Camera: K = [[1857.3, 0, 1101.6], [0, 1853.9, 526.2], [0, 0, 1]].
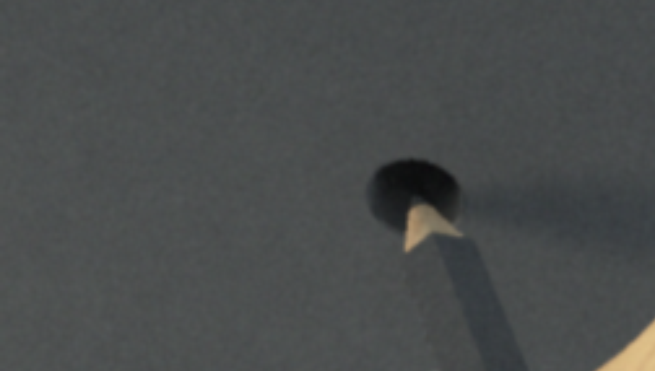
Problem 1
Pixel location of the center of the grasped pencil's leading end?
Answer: [416, 199]
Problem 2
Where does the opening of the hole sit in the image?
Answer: [416, 199]
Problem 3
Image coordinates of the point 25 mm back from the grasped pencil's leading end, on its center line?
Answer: [468, 334]
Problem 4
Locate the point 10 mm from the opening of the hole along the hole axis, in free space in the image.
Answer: [410, 247]
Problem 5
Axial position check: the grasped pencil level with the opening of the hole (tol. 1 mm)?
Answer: yes
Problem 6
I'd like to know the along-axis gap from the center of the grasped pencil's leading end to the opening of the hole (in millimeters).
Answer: 0 mm
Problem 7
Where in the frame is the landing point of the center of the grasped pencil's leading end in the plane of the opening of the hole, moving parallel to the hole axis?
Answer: [416, 197]
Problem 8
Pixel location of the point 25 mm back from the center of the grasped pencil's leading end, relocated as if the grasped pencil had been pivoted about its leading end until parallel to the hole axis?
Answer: [399, 328]
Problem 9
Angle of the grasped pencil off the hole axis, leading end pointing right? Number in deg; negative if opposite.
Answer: -16
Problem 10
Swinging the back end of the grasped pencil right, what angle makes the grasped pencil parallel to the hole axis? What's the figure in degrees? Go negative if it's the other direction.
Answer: -16
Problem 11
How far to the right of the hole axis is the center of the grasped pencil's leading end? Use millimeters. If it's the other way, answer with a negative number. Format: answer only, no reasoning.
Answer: 0
